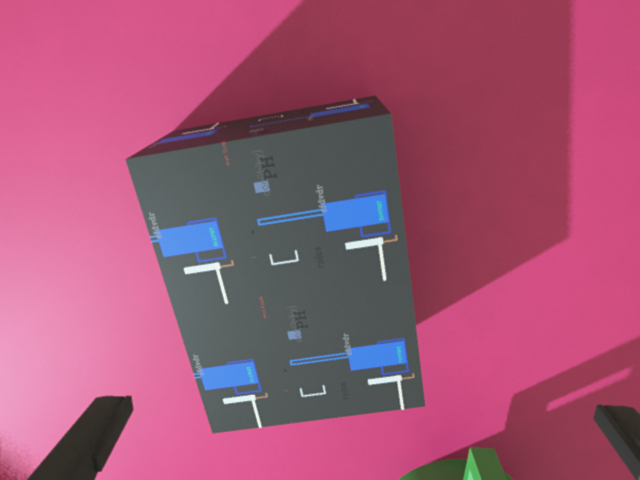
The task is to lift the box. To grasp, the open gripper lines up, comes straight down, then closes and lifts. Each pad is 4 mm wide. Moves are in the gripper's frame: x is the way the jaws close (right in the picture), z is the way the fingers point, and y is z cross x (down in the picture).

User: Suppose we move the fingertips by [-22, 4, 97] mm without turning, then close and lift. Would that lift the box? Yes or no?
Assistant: Yes

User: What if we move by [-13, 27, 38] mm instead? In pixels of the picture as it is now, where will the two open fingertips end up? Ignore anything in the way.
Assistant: [147, 390] and [480, 396]

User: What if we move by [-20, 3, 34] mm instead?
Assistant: [109, 332] and [470, 339]

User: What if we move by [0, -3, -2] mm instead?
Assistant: [127, 397] and [602, 407]
